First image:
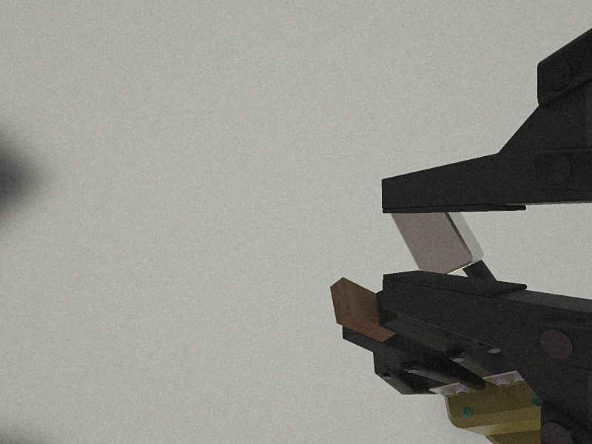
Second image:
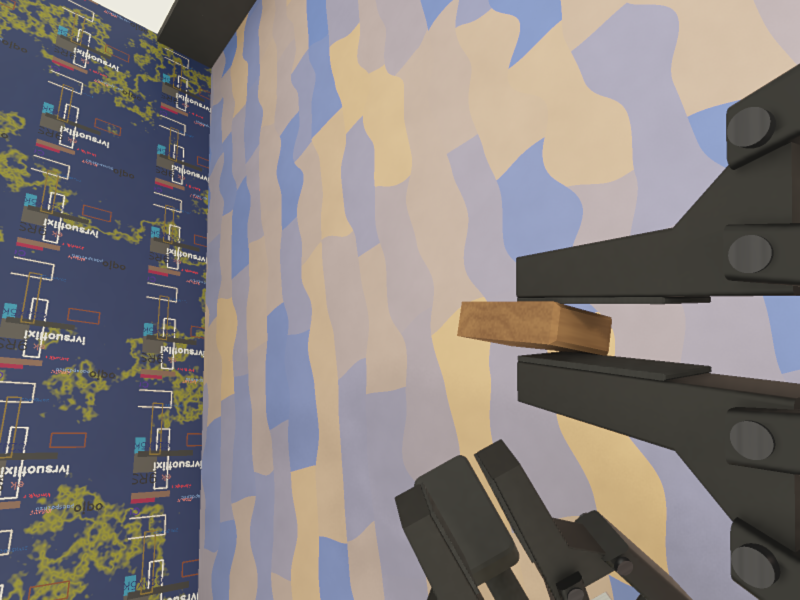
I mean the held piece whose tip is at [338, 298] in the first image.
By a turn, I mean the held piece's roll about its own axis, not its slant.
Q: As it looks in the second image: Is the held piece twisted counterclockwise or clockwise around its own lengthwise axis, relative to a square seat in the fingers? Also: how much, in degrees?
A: clockwise, 11°
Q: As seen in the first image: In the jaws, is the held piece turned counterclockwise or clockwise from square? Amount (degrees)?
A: counterclockwise, 11°
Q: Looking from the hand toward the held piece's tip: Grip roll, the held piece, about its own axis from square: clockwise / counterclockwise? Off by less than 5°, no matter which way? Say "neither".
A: clockwise
